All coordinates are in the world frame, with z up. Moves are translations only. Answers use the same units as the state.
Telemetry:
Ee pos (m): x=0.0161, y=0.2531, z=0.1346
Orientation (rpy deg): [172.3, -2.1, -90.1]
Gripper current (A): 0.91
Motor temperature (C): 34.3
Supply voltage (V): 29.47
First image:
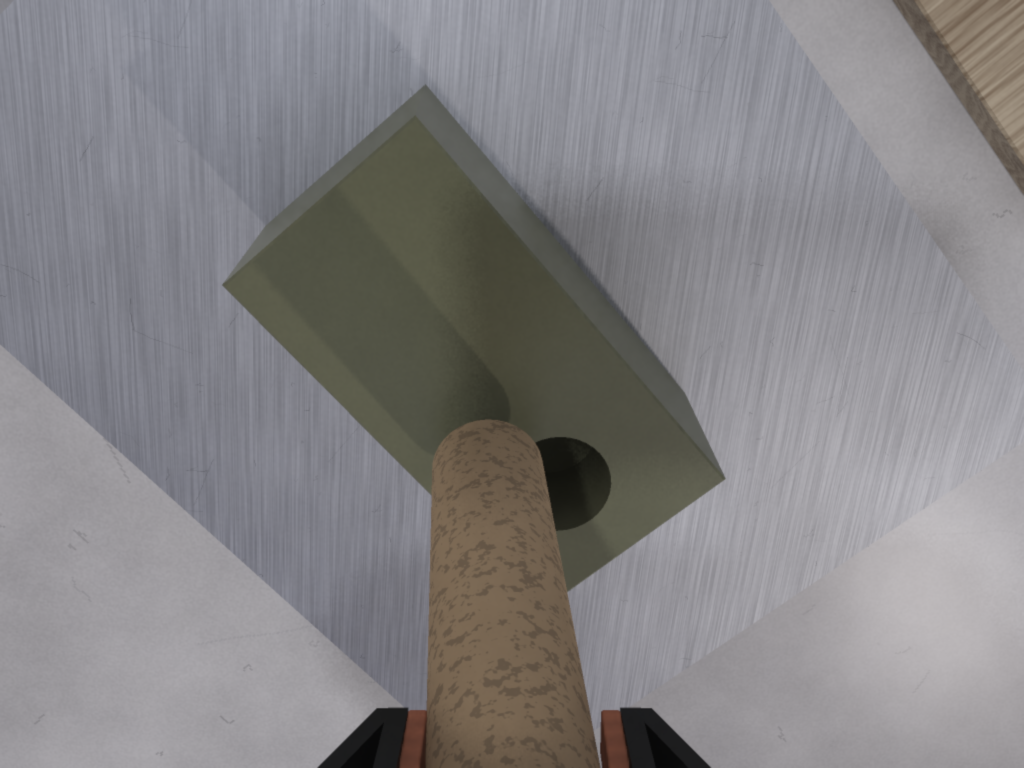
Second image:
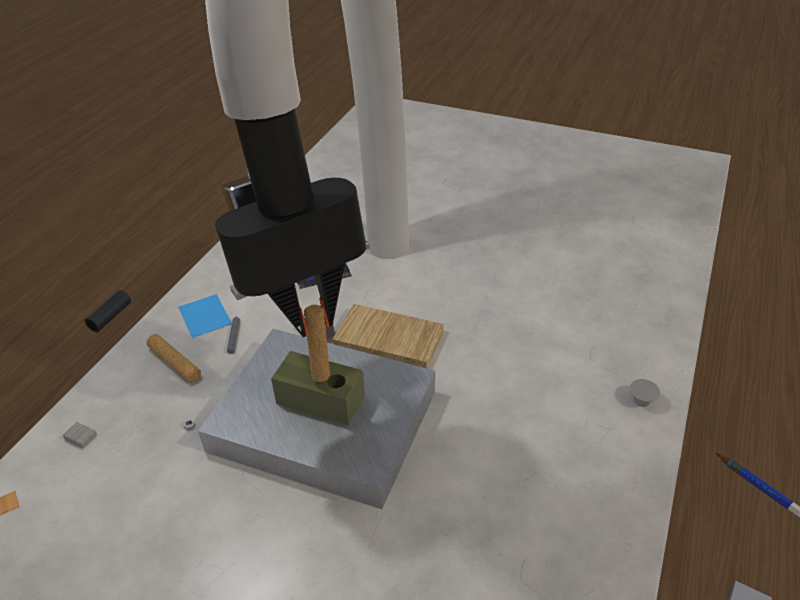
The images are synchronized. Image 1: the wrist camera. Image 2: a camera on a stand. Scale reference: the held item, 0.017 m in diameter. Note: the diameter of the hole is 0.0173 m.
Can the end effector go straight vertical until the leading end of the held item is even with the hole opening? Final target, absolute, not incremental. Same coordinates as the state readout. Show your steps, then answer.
Now at x=0.0161, y=0.2531, z=0.1346
Move by x=0.0000, y=0.0000, z=-0.0063
x: 0.0161 + 0.0000 = 0.0161
y: 0.2531 + 0.0000 = 0.2531
z: 0.1346 - 0.0063 = 0.1283
Answer: x=0.0161, y=0.2531, z=0.1283

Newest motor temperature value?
34.3 C

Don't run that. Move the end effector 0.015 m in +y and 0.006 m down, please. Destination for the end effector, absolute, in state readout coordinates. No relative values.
x=0.0161, y=0.2681, z=0.1286
